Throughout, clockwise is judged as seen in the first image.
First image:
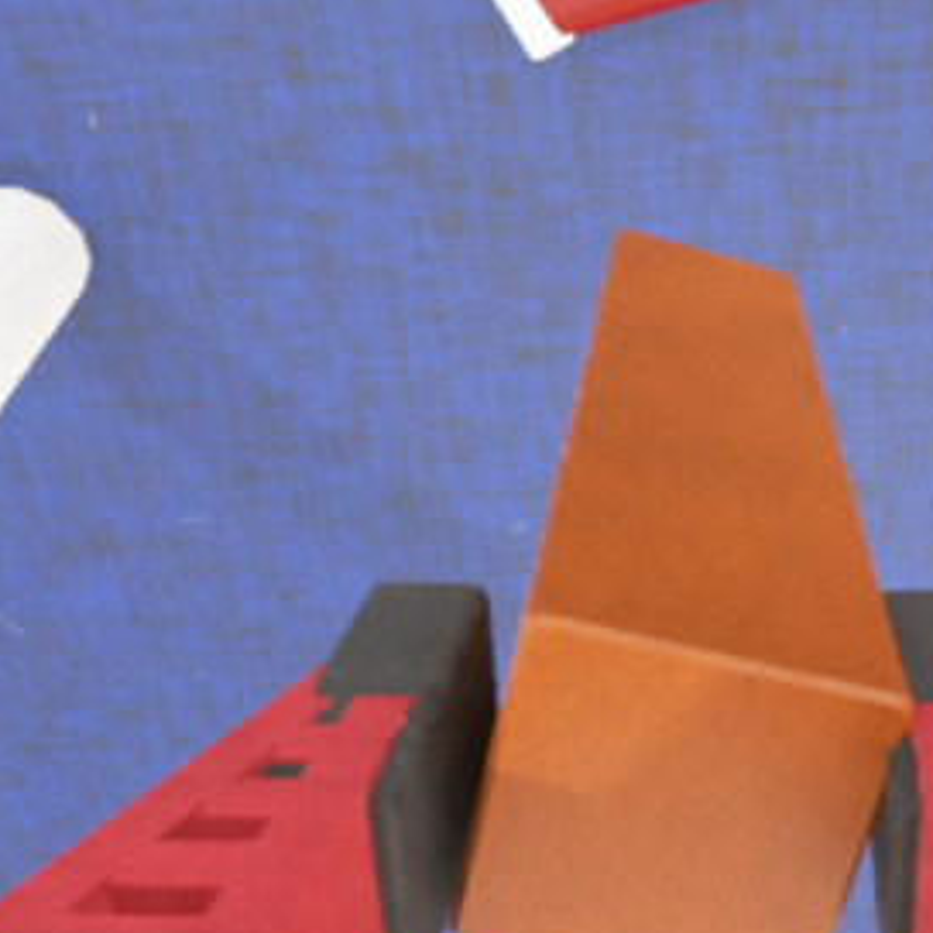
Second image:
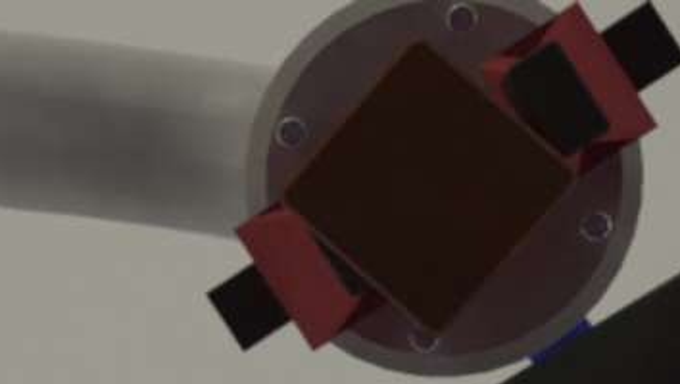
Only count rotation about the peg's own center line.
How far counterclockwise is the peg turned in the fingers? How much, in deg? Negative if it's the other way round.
-15
